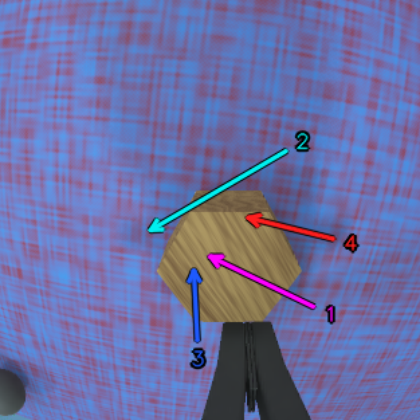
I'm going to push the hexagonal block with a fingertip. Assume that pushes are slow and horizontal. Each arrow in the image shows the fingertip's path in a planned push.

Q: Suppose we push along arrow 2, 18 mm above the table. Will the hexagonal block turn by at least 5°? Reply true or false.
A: true
